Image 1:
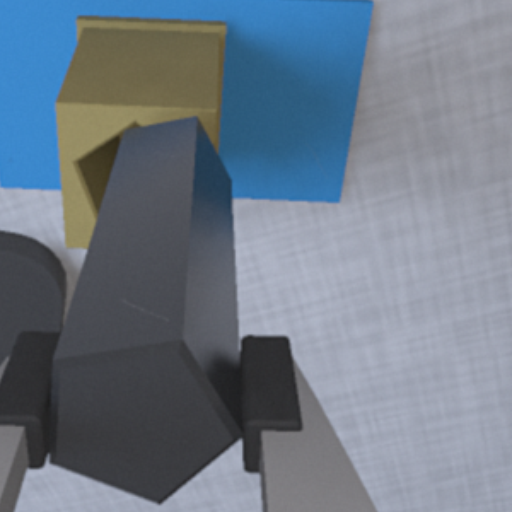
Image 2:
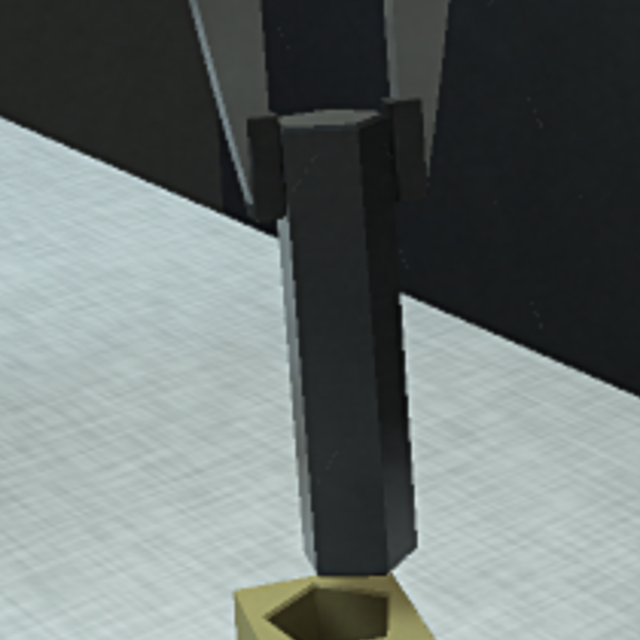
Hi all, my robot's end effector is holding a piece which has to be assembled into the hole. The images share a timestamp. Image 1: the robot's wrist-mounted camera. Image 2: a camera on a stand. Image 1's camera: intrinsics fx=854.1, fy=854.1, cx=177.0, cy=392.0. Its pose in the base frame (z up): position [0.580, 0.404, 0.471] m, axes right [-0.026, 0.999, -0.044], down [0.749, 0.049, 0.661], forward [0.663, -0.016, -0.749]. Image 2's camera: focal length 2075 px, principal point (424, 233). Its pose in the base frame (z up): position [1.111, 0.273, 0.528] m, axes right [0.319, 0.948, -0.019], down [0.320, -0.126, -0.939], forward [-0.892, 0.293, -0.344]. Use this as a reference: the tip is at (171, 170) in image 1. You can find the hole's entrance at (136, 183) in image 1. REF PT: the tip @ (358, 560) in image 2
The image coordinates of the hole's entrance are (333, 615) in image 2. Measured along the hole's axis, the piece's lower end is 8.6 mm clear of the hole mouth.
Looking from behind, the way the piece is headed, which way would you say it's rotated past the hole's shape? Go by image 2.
Clockwise.

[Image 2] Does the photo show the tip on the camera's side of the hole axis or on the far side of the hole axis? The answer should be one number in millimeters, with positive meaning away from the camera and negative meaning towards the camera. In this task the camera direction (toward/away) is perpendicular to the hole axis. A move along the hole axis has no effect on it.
10.8

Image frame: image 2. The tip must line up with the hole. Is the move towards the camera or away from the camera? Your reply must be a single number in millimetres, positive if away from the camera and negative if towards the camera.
-10.8

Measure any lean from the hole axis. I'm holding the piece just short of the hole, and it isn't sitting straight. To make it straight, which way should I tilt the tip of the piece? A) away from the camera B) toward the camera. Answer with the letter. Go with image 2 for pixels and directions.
A

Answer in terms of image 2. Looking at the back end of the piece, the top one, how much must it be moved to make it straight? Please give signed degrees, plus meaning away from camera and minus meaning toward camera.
-8.3°

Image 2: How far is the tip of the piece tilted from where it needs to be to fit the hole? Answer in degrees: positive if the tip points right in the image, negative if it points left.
+2.1°

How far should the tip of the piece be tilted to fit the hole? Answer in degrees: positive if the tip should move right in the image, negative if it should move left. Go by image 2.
-2.1°

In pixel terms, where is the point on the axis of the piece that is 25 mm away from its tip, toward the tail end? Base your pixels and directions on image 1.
(166, 206)

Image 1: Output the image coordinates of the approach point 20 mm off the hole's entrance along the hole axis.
(129, 223)

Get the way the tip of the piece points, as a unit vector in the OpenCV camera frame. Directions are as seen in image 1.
[0.04, -0.54, 0.84]

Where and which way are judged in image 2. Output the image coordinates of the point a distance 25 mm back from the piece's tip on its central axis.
(351, 463)

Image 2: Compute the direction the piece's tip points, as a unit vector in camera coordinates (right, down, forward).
[0.06, 0.98, 0.21]

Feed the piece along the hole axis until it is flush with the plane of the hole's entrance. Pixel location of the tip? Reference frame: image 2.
(359, 591)

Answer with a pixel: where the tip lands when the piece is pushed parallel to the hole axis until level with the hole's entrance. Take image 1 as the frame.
(172, 154)
